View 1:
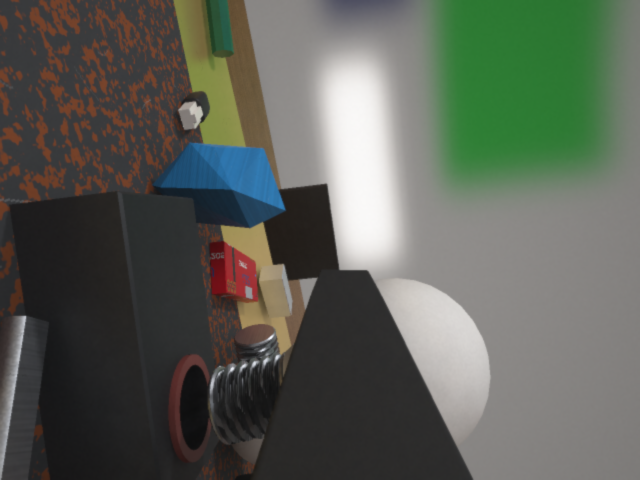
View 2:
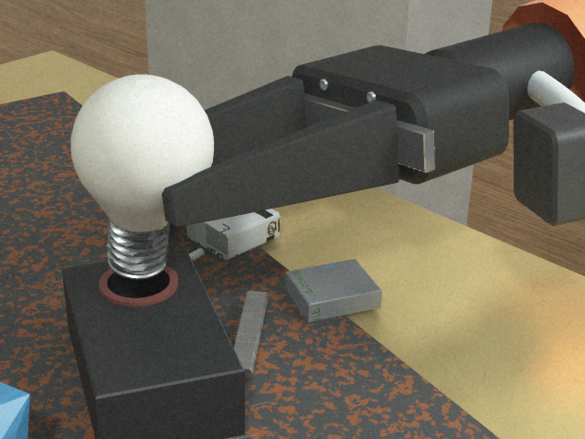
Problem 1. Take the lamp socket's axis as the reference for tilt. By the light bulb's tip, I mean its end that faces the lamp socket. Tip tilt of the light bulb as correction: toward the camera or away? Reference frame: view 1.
As correction, the tip should be tilted 7° toward the camera.

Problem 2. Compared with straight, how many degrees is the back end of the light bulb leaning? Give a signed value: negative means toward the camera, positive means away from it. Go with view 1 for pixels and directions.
-7°

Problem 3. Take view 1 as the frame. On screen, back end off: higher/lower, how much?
Higher, 7°

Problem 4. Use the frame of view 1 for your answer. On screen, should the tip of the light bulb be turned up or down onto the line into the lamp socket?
up
